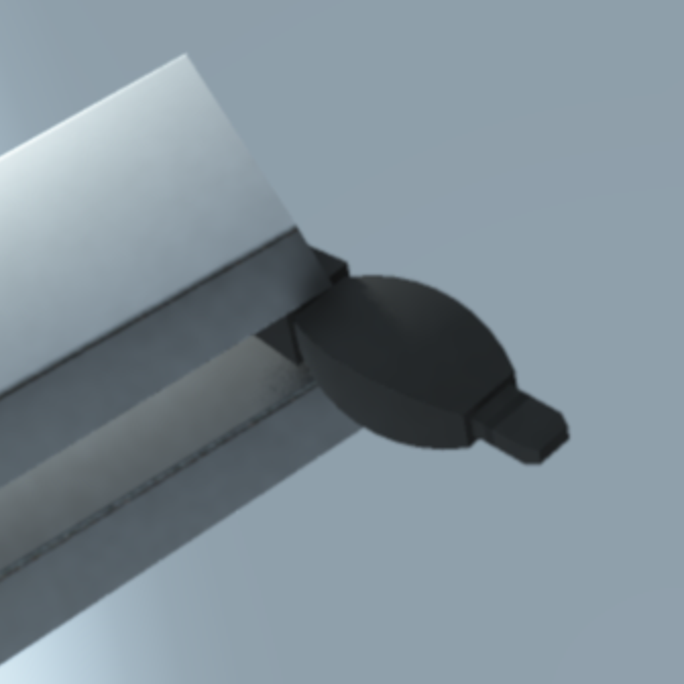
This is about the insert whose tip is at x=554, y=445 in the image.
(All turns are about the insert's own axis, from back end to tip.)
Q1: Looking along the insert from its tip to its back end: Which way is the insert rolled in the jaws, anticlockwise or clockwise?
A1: clockwise
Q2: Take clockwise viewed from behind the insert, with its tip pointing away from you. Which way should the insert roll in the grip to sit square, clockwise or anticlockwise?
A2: clockwise
